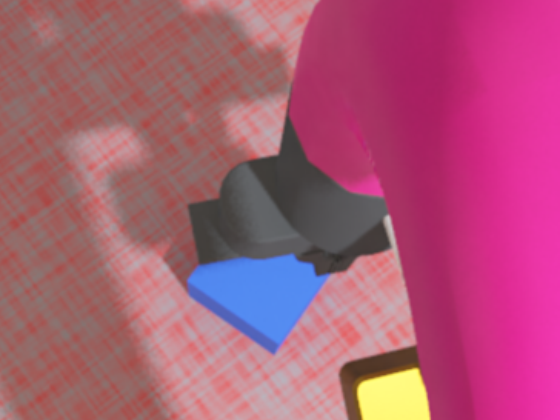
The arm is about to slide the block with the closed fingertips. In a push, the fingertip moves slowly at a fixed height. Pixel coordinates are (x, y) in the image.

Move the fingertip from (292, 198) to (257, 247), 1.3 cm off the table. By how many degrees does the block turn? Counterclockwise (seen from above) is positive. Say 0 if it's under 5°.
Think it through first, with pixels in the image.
In the image, it goes mostly down.
The center of mass is at (263, 274). Projected to the push's height, it's at (262, 278).
The push's line passes left of the center of mass.
Pushing down, left of the center of mass, turns it counterclockwise.
Answer: 25
